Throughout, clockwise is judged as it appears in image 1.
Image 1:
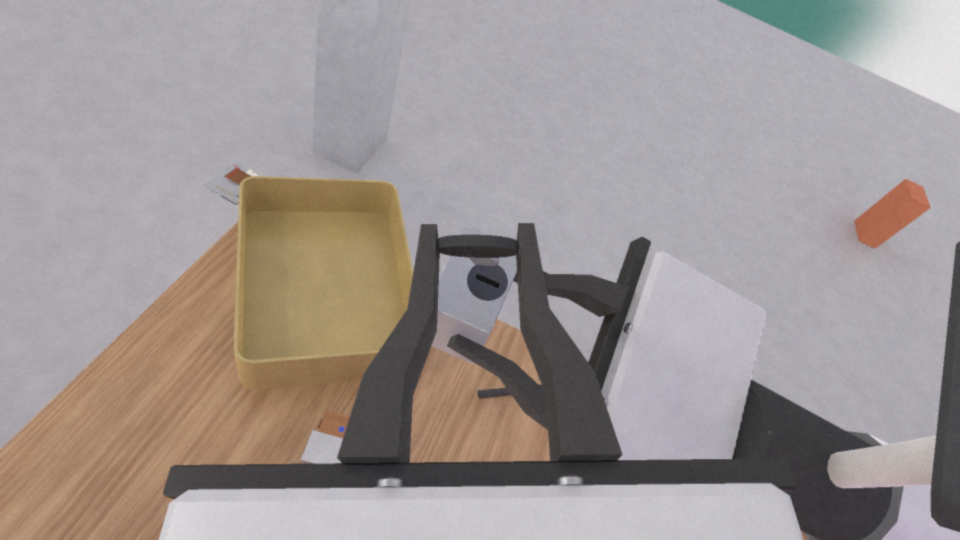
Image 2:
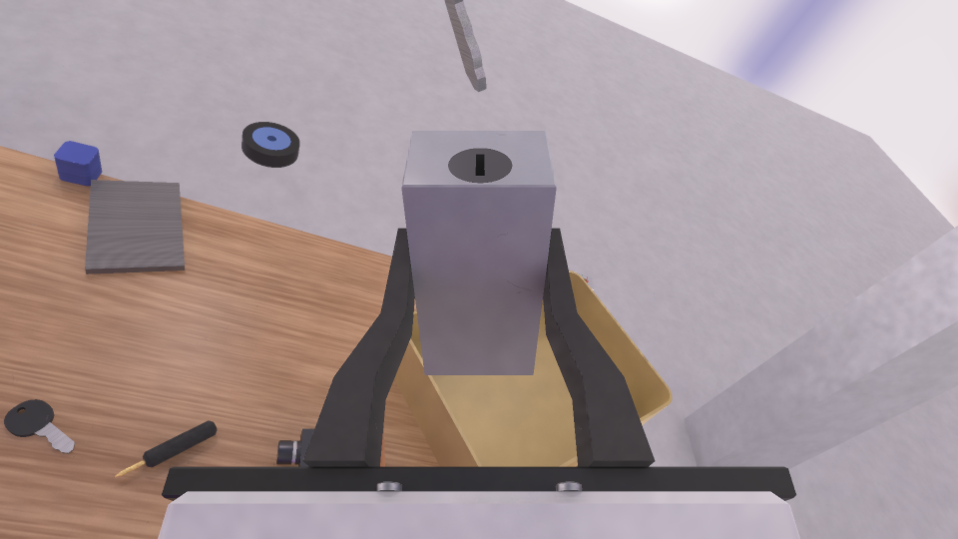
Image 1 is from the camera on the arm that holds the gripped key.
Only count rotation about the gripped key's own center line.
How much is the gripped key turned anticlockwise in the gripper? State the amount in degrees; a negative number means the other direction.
-2
